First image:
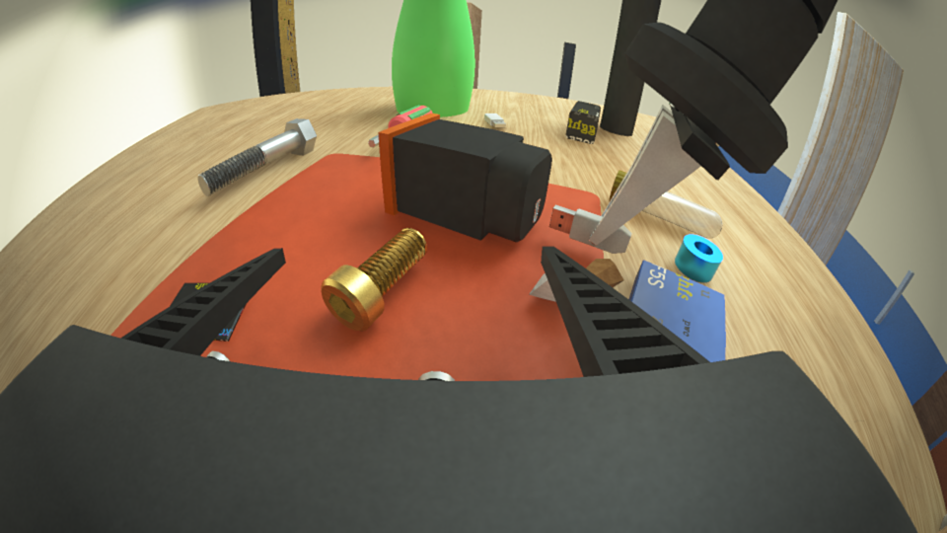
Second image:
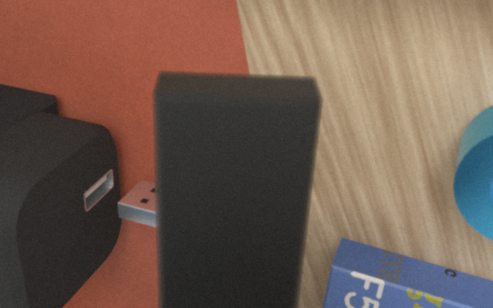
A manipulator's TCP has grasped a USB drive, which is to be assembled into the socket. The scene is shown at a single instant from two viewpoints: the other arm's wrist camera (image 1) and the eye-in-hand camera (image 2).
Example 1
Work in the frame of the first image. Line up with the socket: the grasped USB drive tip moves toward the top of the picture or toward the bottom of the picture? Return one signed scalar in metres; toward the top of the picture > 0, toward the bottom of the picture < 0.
-0.0001
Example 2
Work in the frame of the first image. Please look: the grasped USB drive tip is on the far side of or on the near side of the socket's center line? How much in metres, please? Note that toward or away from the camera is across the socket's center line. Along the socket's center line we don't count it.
near side, 0.0001 m
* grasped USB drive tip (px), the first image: (552, 216)
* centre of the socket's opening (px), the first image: (536, 211)
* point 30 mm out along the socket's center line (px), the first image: (589, 229)
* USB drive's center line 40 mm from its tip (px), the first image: (623, 241)
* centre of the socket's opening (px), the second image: (99, 189)
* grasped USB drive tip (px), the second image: (129, 198)
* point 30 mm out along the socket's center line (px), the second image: (206, 217)
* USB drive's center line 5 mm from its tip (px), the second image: (147, 202)
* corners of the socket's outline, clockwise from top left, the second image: (84, 194), (111, 170), (112, 185), (86, 210)
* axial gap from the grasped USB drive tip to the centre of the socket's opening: 0.0090 m
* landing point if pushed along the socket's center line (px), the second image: (98, 190)
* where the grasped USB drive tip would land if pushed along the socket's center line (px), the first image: (536, 210)
